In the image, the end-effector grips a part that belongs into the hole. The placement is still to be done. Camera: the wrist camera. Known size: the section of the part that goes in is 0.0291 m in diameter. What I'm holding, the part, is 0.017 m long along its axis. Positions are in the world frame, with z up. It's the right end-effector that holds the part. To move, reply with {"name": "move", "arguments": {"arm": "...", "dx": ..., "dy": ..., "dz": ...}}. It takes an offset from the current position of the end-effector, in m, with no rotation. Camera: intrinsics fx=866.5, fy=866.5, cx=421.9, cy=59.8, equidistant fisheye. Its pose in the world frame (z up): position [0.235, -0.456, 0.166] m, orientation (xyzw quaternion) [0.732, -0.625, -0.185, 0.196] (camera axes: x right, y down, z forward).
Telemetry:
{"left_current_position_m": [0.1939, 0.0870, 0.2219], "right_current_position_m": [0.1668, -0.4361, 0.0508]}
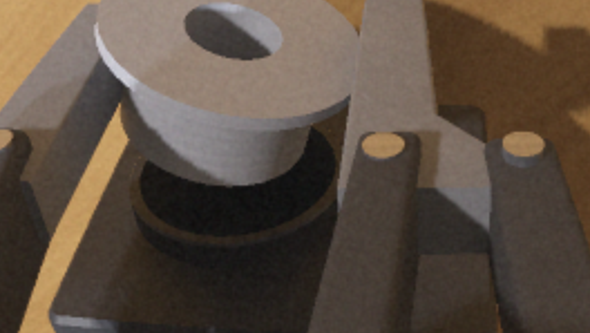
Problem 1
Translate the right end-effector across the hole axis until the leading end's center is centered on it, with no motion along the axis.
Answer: {"name": "move", "arguments": {"arm": "right", "dx": 0.0001, "dy": -0.0005, "dz": -0.0057}}

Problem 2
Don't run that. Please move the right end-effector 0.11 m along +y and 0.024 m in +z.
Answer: {"name": "move", "arguments": {"arm": "right", "dx": 0.0000, "dy": 0.1100, "dz": 0.0240}}
